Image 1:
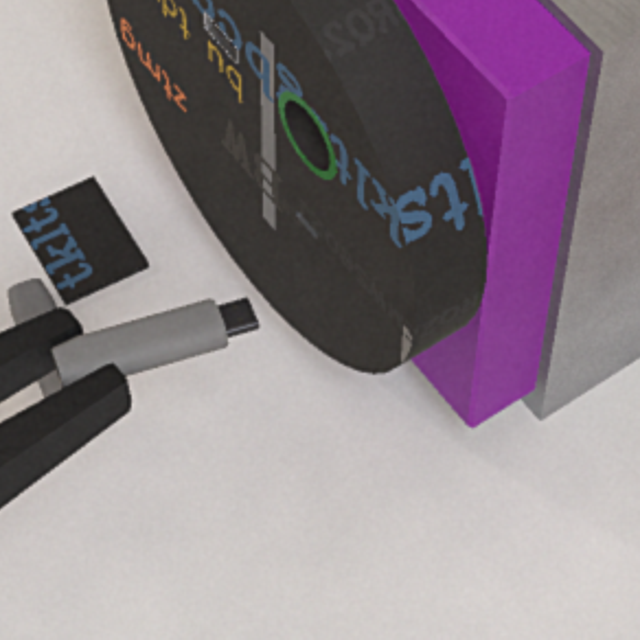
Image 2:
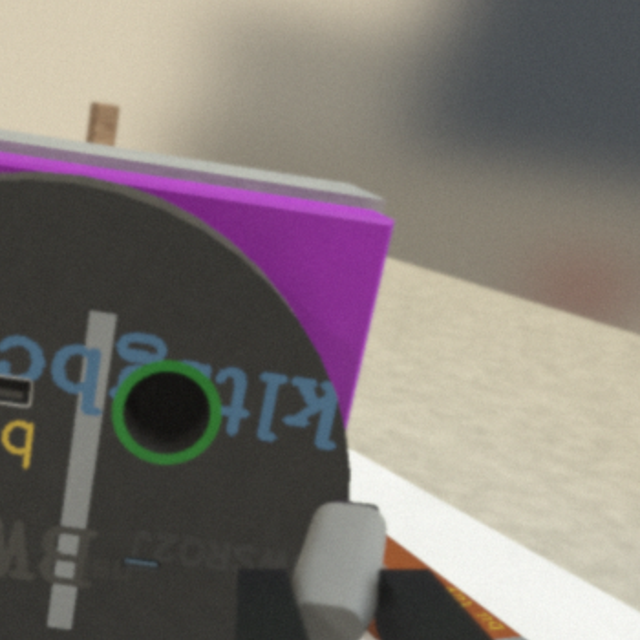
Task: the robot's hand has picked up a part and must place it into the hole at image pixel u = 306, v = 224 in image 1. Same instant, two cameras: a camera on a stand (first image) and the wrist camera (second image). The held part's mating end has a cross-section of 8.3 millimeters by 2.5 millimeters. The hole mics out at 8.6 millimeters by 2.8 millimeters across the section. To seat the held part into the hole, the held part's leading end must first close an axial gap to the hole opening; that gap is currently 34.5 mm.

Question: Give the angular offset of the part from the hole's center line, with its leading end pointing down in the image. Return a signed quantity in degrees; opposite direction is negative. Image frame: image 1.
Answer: 14
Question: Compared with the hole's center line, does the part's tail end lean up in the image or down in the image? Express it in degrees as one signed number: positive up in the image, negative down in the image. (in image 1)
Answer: 14
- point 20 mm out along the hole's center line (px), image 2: (141, 613)
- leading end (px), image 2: (353, 508)
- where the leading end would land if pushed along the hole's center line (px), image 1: (391, 232)
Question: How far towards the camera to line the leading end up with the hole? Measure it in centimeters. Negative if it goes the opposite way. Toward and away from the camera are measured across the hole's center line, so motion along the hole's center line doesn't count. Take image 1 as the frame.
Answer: -4.30
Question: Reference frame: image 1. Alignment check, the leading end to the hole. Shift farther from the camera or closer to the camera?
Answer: farther
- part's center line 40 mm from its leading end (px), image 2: (326, 622)
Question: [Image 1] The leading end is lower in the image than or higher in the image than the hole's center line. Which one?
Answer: lower
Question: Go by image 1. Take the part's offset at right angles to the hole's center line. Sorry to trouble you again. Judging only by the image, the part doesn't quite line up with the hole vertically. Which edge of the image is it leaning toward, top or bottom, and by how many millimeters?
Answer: Bottom, 10.7 mm
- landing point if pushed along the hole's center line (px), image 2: (318, 437)
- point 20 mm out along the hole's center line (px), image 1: (232, 266)
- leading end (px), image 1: (253, 312)
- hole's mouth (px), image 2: (141, 564)
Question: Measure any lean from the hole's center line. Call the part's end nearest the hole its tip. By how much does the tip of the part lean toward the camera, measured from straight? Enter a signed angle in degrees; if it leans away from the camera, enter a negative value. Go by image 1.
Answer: 9°
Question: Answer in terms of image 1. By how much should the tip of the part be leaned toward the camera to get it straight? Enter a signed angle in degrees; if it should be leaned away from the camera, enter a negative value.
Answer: -9°
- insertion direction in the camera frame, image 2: [0.00, -0.32, 0.95]
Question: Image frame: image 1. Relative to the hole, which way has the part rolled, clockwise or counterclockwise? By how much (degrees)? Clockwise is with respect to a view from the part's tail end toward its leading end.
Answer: counterclockwise, 9°
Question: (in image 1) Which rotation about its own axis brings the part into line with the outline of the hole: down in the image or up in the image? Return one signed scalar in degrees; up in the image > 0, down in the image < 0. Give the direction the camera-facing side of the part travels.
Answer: -9
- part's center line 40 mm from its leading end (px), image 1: (62, 367)
